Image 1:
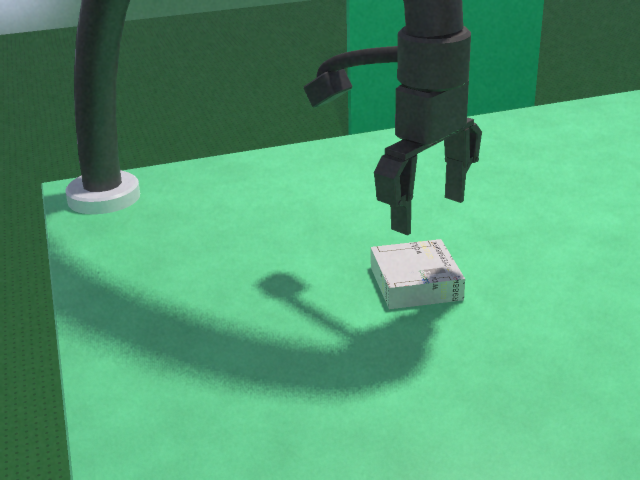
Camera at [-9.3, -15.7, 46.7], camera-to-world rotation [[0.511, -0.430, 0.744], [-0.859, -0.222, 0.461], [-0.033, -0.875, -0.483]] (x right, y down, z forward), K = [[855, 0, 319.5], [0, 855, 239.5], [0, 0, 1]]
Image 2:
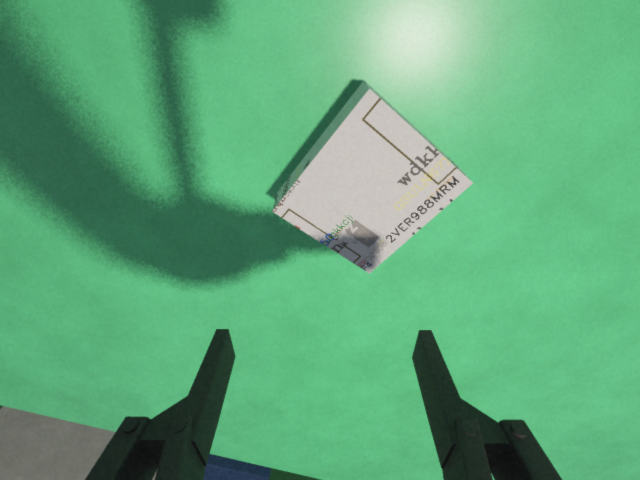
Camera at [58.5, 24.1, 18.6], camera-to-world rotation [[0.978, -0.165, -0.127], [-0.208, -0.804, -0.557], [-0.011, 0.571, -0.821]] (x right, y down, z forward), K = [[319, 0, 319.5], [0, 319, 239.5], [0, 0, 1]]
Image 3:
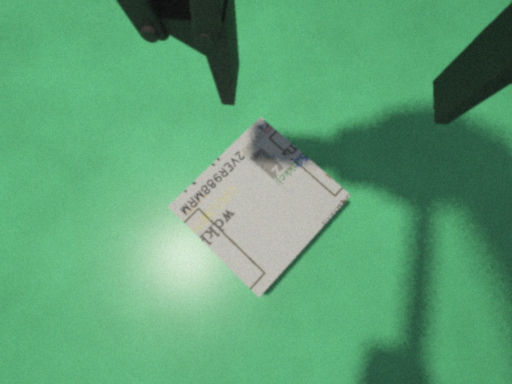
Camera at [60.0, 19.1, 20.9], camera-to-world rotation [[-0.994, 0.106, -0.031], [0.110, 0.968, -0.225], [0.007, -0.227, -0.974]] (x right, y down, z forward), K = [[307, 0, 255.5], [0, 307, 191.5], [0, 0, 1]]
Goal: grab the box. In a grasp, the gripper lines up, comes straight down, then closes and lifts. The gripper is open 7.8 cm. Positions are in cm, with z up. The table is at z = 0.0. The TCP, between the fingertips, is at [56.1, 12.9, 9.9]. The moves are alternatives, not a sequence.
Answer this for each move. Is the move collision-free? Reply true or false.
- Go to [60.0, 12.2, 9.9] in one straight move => true
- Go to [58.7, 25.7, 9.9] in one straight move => true
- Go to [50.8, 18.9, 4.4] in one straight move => true
